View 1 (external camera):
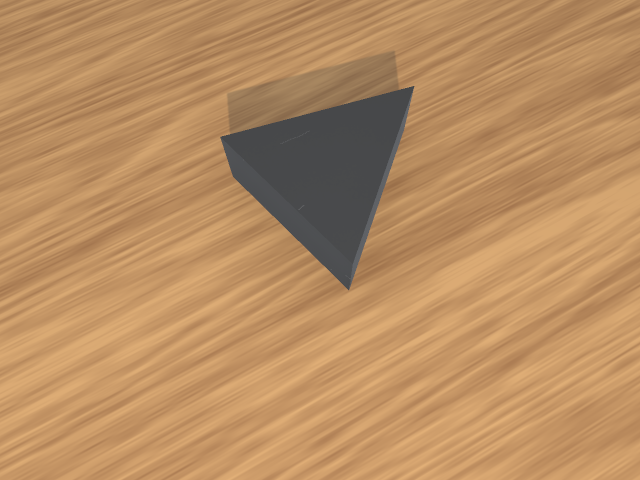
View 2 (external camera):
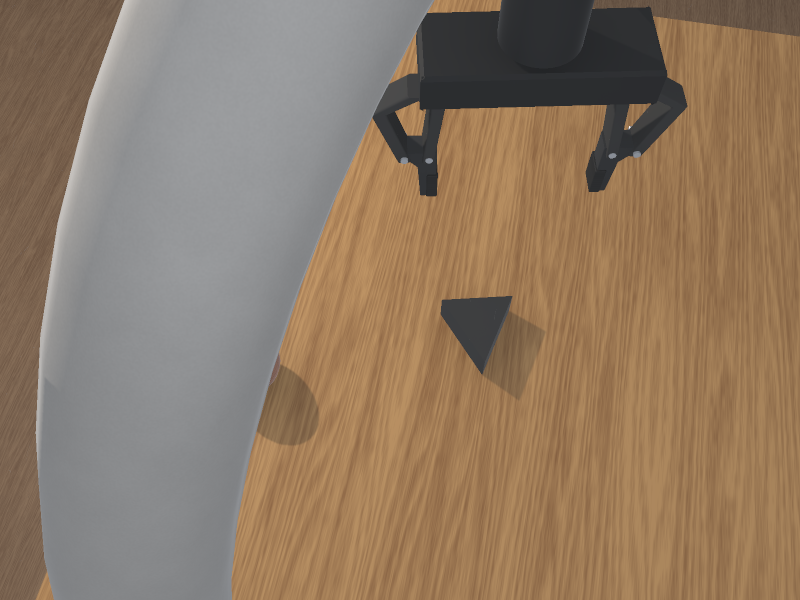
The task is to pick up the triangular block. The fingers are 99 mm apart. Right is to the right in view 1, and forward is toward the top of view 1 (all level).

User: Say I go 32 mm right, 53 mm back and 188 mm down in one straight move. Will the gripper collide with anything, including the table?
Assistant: No.
